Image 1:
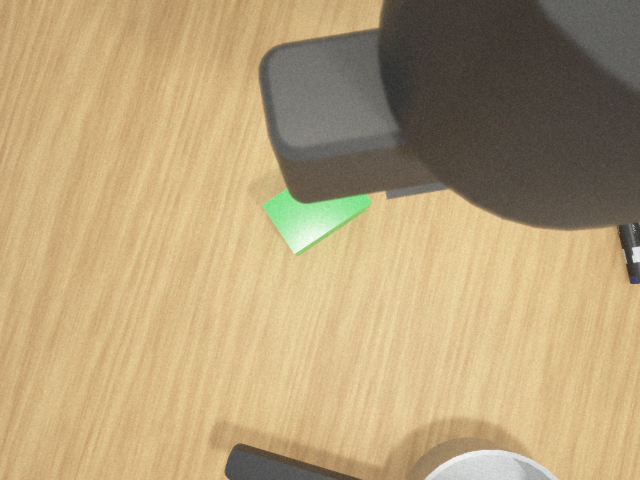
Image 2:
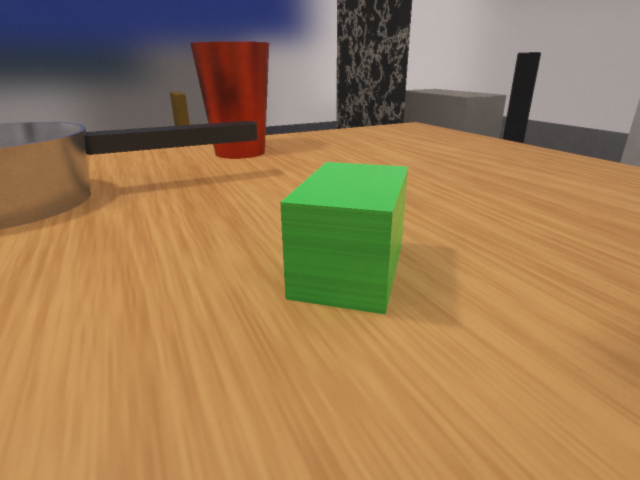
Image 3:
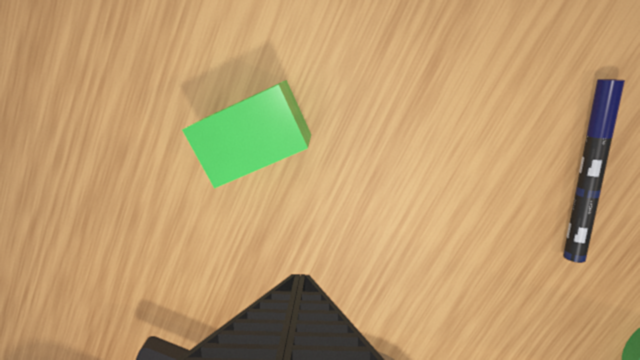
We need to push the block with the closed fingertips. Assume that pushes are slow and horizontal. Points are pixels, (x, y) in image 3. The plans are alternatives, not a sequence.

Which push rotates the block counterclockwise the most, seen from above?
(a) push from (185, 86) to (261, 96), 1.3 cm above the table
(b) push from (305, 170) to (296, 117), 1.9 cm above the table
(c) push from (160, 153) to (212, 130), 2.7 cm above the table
(b)

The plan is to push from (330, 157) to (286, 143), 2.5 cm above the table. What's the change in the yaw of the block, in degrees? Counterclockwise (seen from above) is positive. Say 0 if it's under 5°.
17

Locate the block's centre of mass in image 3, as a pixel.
(251, 132)

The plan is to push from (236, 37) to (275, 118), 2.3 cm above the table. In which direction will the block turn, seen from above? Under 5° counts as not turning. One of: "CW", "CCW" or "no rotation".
CW

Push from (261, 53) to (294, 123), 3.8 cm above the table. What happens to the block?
It slides, and turns clockwise by about 35° (seen from above).

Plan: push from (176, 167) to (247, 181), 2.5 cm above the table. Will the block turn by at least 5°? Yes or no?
Yes

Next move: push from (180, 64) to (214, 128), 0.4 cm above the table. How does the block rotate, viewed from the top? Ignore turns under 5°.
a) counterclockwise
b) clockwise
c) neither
a
